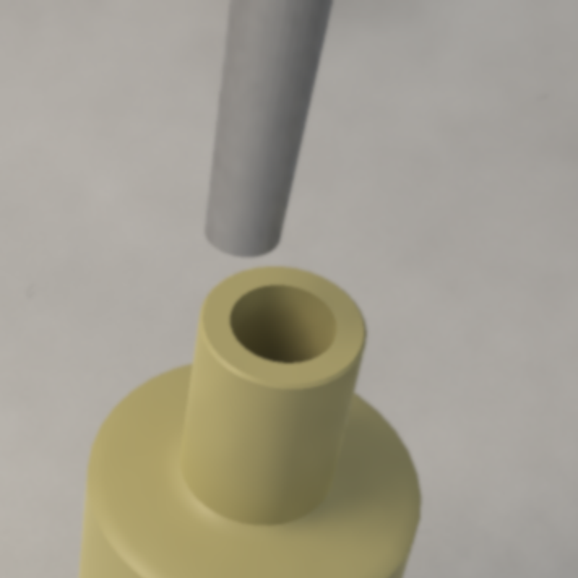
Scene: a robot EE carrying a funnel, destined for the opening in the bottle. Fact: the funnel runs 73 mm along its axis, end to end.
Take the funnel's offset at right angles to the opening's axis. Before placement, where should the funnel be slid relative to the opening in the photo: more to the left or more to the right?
It should be slid more to the right.
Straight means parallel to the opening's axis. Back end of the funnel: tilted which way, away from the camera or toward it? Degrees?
Away from the camera, 6°
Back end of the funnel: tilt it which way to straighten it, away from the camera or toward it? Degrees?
Toward the camera, 6°
